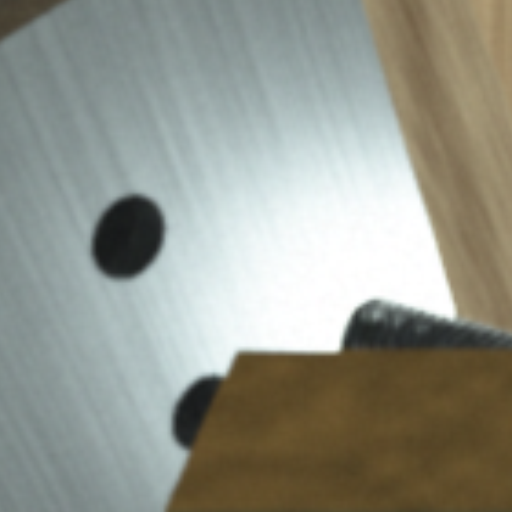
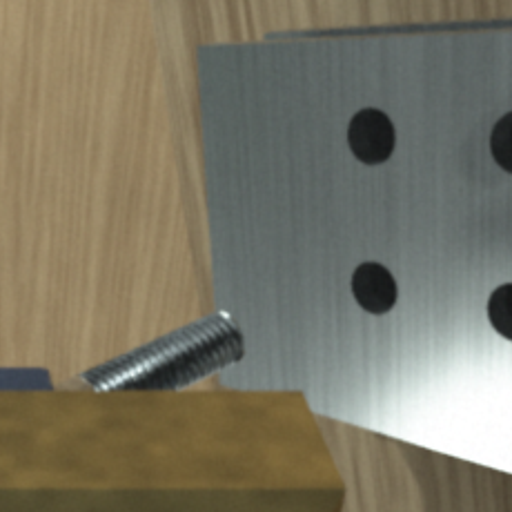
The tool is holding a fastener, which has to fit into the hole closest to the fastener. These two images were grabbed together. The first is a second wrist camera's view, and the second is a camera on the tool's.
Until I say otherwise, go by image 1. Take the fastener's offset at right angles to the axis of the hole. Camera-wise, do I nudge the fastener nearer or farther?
nearer
